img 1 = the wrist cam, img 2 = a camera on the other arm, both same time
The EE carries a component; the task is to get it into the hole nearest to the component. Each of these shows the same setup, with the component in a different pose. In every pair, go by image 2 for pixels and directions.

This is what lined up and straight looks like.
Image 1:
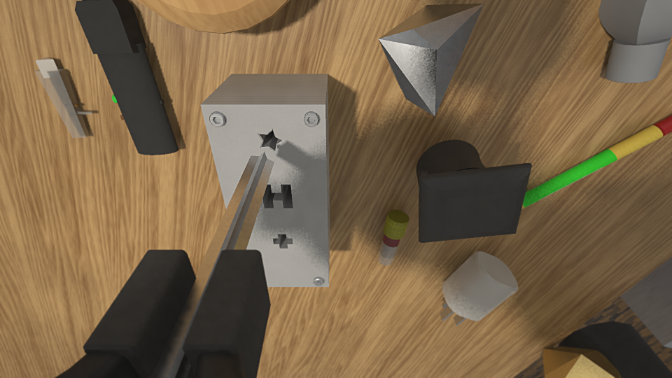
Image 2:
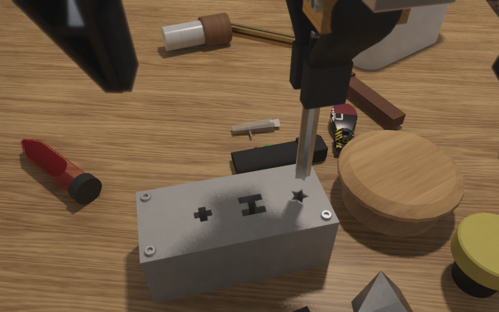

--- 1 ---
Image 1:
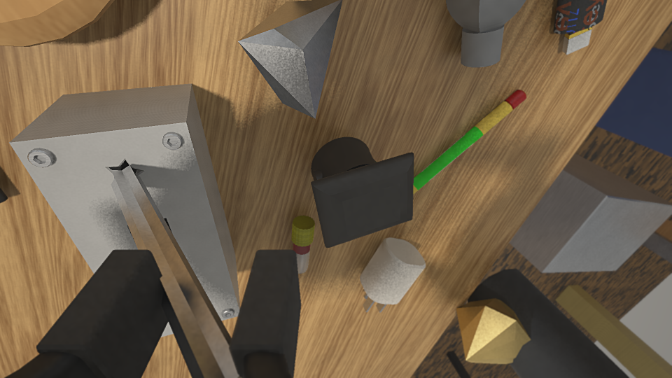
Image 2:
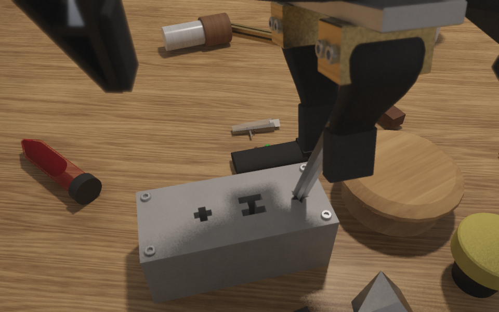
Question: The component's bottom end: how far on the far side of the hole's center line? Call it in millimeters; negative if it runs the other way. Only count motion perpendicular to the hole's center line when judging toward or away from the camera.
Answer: 0
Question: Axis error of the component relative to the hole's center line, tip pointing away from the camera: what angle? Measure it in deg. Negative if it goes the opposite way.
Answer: 20
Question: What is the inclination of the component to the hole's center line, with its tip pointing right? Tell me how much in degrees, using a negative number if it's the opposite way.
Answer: -8
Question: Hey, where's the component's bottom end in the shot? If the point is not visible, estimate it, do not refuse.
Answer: x=299, y=193
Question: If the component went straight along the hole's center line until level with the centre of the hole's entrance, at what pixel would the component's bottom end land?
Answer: x=299, y=195

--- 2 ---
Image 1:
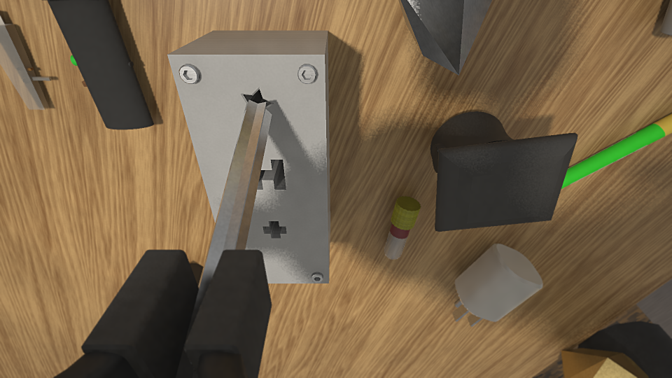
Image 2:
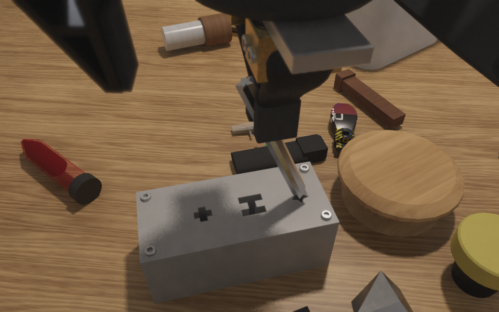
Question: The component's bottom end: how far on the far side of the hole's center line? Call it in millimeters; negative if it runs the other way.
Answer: -1
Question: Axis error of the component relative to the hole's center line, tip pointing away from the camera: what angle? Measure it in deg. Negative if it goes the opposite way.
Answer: 8
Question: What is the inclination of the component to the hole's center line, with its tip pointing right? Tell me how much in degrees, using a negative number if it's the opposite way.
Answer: 21
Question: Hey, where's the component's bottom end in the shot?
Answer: x=300, y=192
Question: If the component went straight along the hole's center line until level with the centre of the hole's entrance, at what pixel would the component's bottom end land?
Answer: x=300, y=197

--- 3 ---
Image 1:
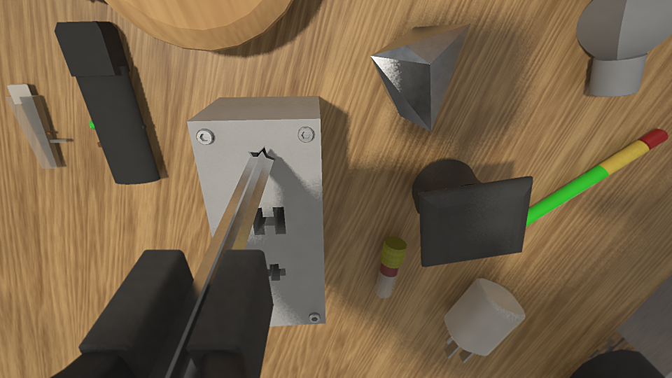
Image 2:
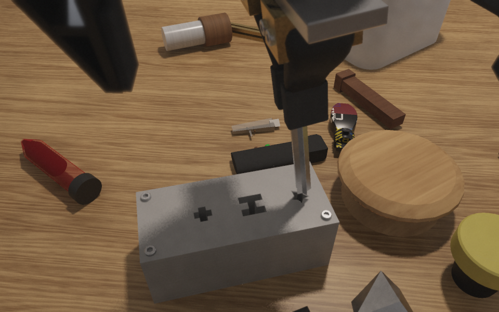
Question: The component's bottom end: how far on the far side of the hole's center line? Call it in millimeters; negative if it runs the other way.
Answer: 0
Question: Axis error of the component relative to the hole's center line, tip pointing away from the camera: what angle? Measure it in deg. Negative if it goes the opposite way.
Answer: 0
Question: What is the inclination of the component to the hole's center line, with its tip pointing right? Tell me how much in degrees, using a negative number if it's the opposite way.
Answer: 8
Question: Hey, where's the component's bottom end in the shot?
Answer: x=303, y=190
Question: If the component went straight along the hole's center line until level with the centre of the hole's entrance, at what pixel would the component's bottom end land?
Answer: x=302, y=196
